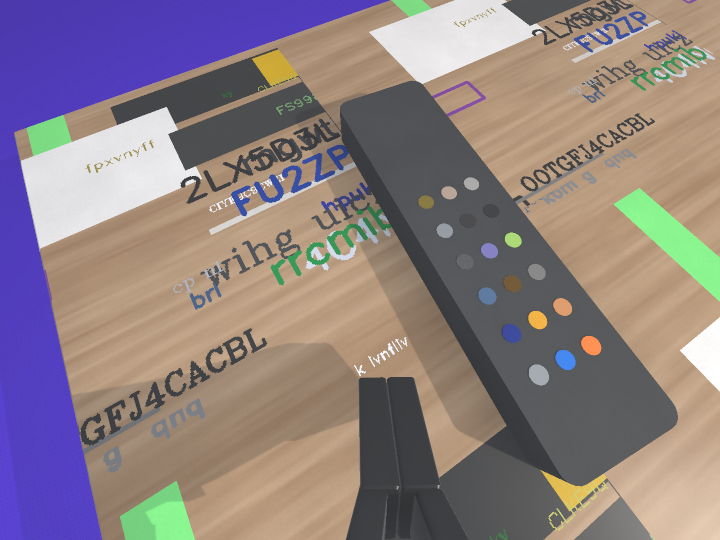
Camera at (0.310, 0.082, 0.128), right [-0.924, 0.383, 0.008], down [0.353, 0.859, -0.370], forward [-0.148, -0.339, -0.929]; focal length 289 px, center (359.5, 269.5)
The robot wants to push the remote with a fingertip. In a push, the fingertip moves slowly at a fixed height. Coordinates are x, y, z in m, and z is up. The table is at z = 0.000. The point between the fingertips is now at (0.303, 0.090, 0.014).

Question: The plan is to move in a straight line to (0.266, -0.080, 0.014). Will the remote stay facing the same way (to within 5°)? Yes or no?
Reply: Yes
